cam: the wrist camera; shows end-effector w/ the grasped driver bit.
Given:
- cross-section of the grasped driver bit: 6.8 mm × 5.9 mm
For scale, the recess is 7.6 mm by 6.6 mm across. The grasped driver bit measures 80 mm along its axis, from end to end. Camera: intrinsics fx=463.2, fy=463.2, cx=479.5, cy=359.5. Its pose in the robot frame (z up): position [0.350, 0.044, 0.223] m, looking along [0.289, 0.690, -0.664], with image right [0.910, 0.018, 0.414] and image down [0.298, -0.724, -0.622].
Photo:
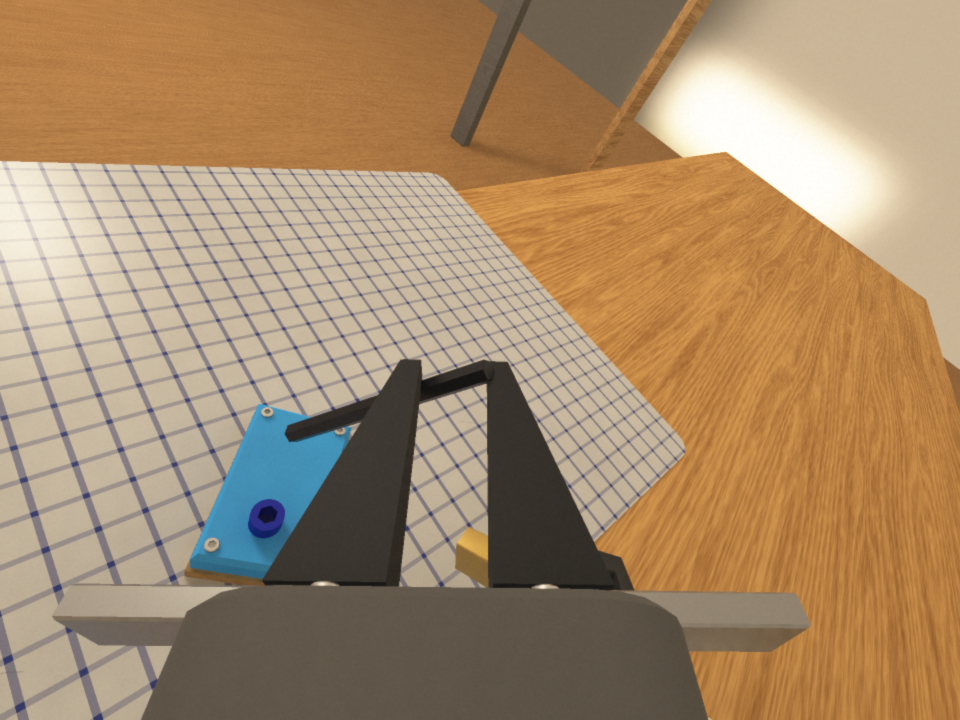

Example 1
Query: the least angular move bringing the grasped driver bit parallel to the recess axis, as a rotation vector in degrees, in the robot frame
[-5, -35, 0]

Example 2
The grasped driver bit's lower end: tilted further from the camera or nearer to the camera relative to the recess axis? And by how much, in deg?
further, 8 deg

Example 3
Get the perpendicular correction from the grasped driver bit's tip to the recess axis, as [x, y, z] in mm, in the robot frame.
[0.1, -9.8, 0.0]

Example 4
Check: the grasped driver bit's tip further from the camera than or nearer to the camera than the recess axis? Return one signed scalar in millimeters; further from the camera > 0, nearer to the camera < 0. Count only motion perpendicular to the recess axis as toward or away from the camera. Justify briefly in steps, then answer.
Lower end at x=291, y=433, recess at x=267, y=514
Gap along the axis ≈ 46.5 mm
Pushed straight in, it lands at x=275, y=491
Its miss has a component of 23.6 px further from the camera
Scale that way ≈ 2.42 px/mm
Offset = 23.6 / 2.42 = 9.8 mm
Final answer: 9.8

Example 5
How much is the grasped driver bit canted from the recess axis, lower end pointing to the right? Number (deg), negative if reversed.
-34

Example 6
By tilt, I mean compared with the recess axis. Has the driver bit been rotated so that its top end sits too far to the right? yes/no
yes

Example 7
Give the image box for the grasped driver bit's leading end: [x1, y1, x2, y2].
[284, 426, 298, 441]

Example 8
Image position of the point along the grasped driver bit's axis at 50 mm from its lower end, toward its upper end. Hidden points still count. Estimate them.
x=404, y=397

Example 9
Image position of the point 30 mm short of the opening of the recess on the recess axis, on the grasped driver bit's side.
x=277, y=480

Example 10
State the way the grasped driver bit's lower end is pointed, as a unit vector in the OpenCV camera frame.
[-0.85, 0.29, 0.43]

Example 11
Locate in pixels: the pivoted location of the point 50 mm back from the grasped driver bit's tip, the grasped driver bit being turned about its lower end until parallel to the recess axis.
x=318, y=340
